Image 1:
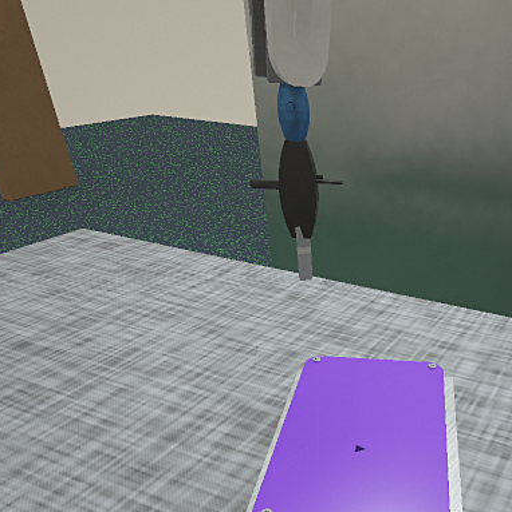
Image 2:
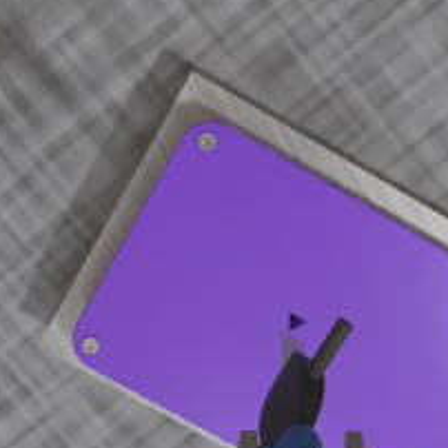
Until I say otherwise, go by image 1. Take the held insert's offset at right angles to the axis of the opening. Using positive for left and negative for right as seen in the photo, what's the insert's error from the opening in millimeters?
+15.8 mm
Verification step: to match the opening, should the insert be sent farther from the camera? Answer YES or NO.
YES
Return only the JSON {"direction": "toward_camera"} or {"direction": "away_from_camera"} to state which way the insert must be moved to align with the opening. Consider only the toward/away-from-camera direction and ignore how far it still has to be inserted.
{"direction": "away_from_camera"}
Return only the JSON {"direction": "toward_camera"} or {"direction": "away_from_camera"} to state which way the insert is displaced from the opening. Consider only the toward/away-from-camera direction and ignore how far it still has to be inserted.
{"direction": "toward_camera"}
